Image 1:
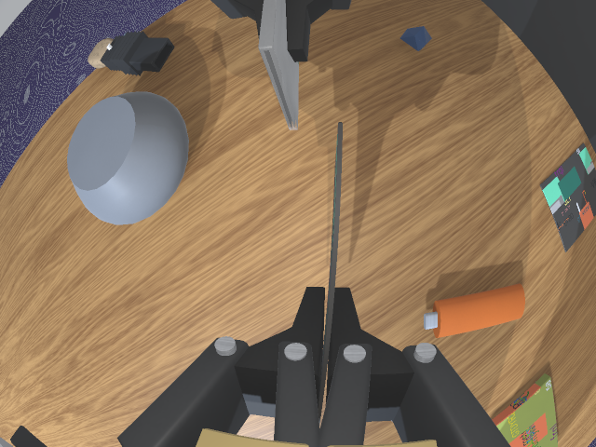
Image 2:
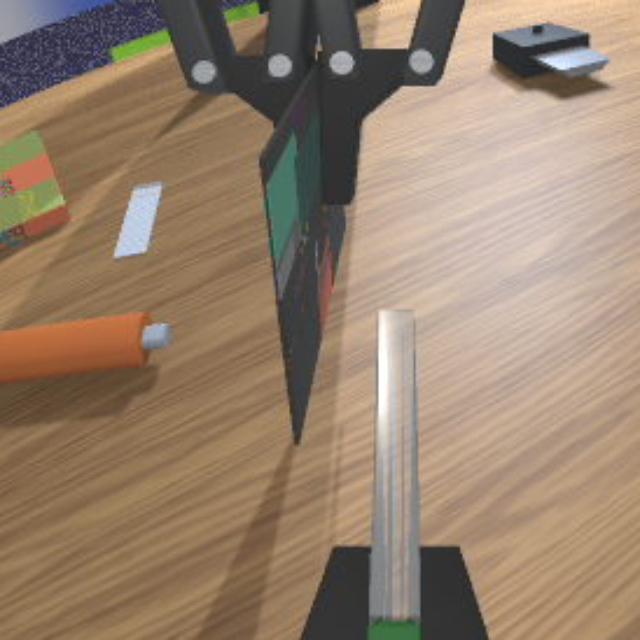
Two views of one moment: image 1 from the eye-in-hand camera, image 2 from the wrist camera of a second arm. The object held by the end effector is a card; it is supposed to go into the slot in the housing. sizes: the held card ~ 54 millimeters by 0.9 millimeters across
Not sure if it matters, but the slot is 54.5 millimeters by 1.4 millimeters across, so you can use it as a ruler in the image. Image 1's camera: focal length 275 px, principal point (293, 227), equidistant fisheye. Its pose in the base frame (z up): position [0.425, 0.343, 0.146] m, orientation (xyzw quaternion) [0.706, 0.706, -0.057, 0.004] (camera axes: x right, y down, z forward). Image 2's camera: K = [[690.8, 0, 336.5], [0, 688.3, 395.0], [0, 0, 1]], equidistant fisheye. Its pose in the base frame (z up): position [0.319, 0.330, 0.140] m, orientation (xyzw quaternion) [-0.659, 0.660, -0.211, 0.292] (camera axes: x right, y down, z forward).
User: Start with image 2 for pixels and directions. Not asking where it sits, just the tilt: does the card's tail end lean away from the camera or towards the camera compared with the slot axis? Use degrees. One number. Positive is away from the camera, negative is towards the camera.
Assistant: 6
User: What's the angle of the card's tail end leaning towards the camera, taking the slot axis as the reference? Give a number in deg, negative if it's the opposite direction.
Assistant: -6
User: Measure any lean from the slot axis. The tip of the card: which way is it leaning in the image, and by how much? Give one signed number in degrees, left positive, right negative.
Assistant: 3°
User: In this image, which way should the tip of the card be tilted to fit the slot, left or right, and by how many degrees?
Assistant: Right, 3 degrees
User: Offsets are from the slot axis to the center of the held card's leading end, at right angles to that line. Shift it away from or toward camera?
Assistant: Away
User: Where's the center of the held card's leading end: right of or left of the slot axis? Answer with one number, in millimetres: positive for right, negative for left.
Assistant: -18.5
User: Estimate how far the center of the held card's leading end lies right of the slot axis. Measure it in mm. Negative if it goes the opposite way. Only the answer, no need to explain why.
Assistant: -18.5
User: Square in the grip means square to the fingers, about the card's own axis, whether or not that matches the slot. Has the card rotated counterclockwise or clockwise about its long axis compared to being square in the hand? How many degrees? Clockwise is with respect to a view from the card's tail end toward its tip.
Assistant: 0°
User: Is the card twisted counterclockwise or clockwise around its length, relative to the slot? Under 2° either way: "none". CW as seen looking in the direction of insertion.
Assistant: none
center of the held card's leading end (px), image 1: (337, 151)
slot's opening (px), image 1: (283, 99)
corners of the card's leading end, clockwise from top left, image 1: (337, 123), (342, 124), (337, 165), (334, 165)
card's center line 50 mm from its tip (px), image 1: (327, 319)
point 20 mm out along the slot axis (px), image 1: (281, 153)
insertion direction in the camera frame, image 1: [0.02, -1.00, 0.05]
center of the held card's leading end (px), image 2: (280, 322)
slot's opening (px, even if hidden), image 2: (397, 467)
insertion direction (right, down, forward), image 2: [-0.06, 0.73, -0.68]
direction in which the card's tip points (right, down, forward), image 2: [-0.11, 0.65, -0.75]
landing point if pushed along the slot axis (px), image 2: (261, 432)
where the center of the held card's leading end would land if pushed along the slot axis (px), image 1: (335, 86)
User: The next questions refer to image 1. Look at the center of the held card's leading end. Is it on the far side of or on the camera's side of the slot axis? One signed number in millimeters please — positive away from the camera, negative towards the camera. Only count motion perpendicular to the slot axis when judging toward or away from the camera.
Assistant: -8.8
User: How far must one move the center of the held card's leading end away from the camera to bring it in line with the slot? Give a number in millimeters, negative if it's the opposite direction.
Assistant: 8.8
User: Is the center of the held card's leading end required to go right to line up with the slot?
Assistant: no
